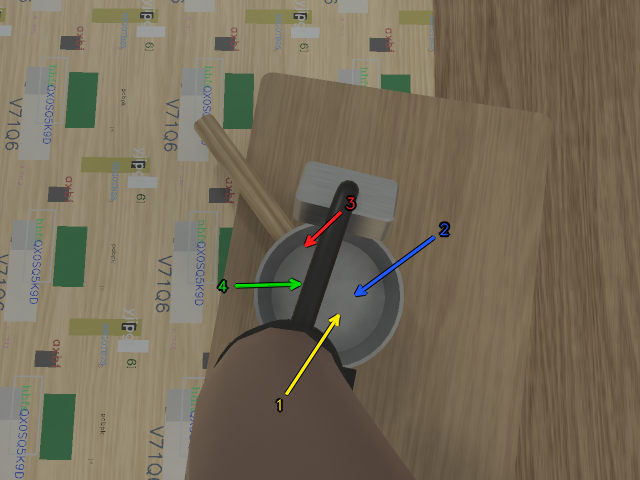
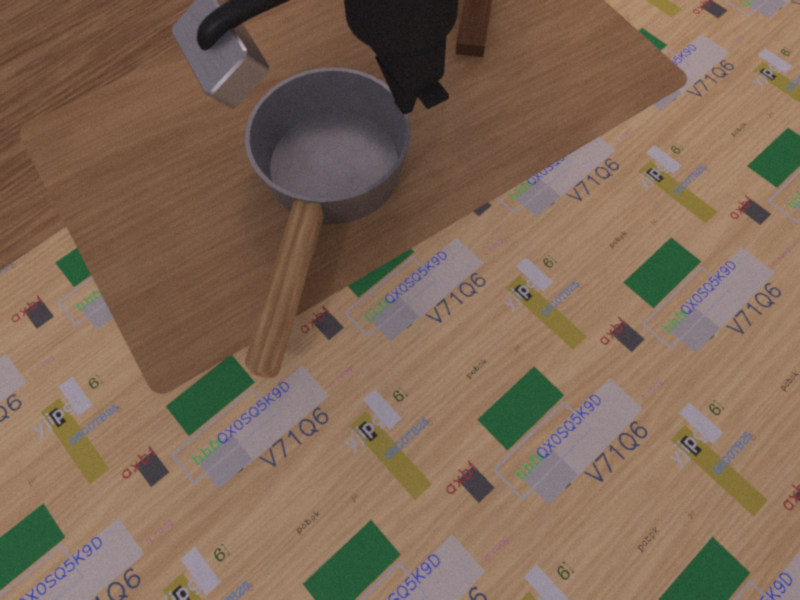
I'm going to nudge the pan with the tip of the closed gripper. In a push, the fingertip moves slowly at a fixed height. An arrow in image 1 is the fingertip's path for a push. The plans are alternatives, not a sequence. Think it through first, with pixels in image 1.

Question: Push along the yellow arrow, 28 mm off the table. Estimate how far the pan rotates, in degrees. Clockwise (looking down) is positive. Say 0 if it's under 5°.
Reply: Center of mass: (321, 285)
Path: (286, 393) to (338, 316)
Looking along the push, its line passes 29 mm right of the center of mass.
Pushing on the right turns it counterclockwise.
Answer: -19

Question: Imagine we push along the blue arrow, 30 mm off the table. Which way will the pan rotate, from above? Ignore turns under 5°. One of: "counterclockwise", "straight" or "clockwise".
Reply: Center of mass: (321, 285)
Path: (433, 237) to (356, 294)
Looking along the push, its line passes 26 mm left of the center of mass.
Pushing on the left turns it clockwise.
Answer: clockwise
